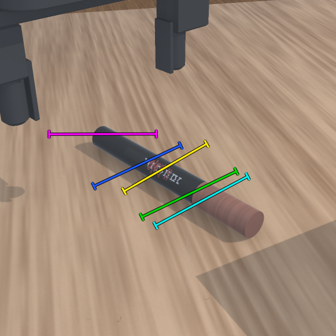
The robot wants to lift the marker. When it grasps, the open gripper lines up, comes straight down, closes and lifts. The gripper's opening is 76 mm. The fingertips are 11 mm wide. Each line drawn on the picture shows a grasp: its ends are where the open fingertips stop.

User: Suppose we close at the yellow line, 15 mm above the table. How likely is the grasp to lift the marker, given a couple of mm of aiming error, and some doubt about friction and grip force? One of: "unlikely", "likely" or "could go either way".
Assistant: unlikely
